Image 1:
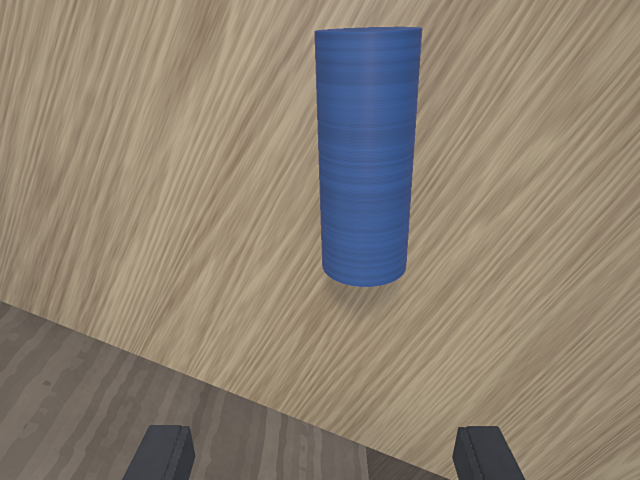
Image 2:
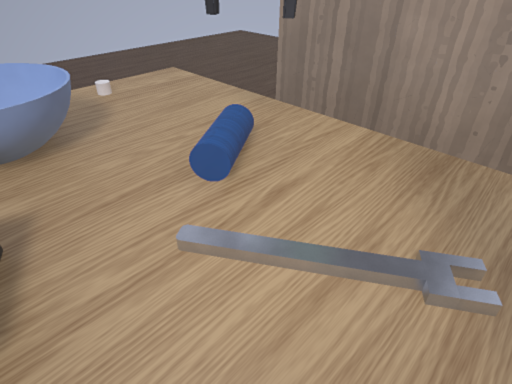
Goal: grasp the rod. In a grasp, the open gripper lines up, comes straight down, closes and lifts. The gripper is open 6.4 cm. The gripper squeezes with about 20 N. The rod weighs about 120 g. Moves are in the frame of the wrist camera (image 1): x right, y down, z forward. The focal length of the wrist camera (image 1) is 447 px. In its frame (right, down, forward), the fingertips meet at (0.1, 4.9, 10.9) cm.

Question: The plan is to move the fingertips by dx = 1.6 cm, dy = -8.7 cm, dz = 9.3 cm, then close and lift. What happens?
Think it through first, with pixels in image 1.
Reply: Open fingertips: (287, 157) and (429, 157)
Their height above the table: 1.3 cm
Way in: clear.
The fingers overlap it by 2.8 cm from their tips.
Width at the pads: 4.0 cm
Once gripped, the pads press on it head-on.
Weight: about 120 g
Center of mass: (365, 160), 0.1 cm horizontally from the middle of where it's gripped
The pads can hold that.
Answer: It's held firmly, and lifts cleanly.

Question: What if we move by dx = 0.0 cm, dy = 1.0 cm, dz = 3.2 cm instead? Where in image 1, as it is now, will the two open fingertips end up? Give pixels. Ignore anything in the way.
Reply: (221, 427) and (424, 428)
